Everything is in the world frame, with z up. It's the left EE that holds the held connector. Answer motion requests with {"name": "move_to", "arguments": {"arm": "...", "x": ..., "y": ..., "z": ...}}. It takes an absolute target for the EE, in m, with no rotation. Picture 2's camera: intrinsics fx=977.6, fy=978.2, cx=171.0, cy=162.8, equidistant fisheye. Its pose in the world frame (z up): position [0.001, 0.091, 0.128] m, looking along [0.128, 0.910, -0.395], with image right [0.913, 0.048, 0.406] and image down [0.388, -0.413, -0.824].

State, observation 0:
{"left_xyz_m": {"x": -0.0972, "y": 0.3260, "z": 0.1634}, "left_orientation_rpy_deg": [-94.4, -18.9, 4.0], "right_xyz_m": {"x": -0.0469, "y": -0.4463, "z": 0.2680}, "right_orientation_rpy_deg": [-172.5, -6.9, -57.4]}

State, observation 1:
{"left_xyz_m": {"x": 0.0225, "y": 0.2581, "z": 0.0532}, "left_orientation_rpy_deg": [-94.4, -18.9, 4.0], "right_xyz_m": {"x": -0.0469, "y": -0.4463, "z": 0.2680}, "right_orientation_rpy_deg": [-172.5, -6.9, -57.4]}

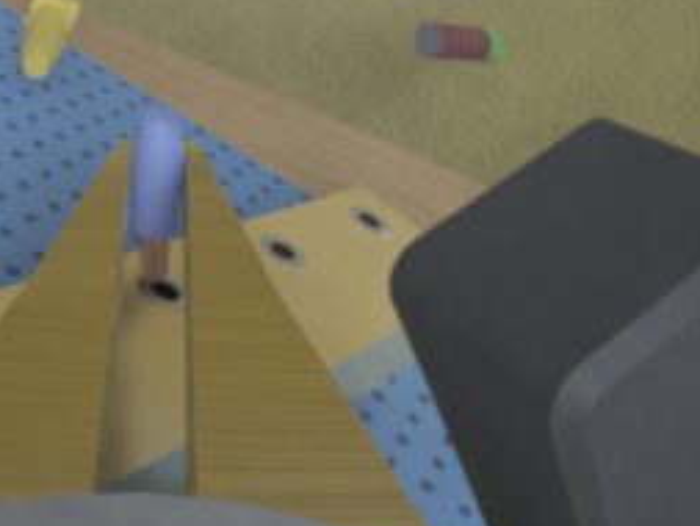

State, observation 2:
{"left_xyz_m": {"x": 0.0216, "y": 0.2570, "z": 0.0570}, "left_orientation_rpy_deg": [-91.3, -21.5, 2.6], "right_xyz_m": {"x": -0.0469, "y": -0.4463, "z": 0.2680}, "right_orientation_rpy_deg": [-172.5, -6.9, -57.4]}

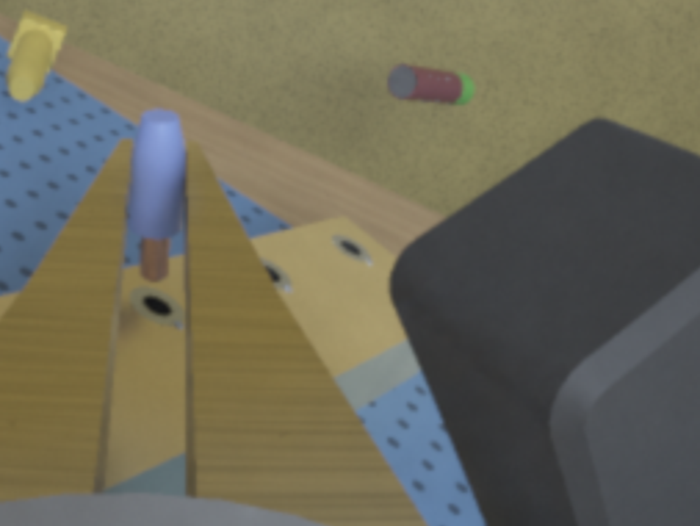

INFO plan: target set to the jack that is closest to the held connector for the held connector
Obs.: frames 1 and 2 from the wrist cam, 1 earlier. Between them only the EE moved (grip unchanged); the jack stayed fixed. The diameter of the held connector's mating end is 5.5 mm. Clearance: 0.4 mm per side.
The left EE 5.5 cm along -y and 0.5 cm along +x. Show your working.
Now at {"x": 0.0216, "y": 0.2570, "z": 0.0570}
Move by {"x": 0.0050, "y": -0.0550, "z": 0.0000}
x: 0.0216 + 0.0050 = 0.0266
y: 0.2570 - 0.0550 = 0.2020
z: 0.0570 + 0.0000 = 0.0570
Final answer: {"name": "move_to", "arguments": {"arm": "left", "x": 0.0266, "y": 0.2020, "z": 0.0570}}
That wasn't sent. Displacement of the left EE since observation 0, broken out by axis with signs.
{"x": 0.1188, "y": -0.0690, "z": -0.1064}
